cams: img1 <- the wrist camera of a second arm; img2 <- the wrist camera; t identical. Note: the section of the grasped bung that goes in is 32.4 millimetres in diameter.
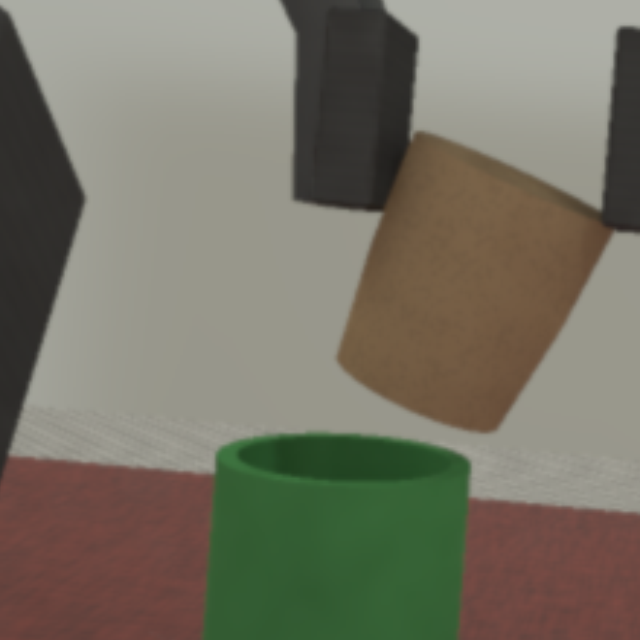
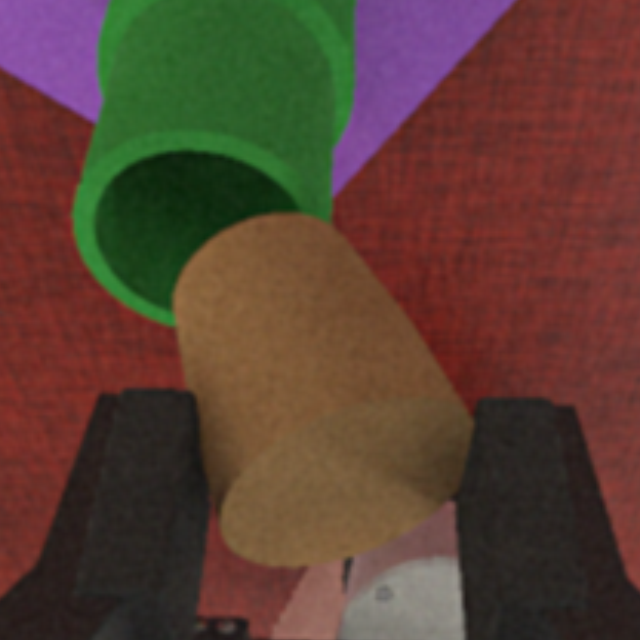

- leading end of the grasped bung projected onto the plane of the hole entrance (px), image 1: (412,462)
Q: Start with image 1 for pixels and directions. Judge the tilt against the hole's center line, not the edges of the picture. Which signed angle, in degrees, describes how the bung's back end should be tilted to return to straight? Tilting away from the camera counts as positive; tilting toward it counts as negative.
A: +5°
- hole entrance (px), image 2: (202,243)
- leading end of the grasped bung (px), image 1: (418,390)
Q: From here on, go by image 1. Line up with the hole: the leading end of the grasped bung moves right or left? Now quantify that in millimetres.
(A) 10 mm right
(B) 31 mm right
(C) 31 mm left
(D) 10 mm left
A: D
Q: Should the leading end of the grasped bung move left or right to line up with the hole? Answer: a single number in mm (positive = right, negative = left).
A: -10
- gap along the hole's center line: 11 mm
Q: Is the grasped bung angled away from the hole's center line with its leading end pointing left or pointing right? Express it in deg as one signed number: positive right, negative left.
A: -20
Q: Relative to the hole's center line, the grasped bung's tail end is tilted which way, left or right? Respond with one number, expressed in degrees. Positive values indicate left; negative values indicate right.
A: -20
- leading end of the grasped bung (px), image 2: (266,291)
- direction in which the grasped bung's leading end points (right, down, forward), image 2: [-0.33, -0.79, 0.52]
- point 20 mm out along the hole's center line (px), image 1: (354,329)
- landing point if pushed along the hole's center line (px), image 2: (270,239)
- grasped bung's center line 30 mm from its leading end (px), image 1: (498,216)
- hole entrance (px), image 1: (345,457)
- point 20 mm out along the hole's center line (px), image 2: (188,338)
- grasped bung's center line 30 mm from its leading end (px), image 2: (335,448)
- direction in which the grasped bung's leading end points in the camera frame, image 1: [-0.42, 0.90, 0.06]
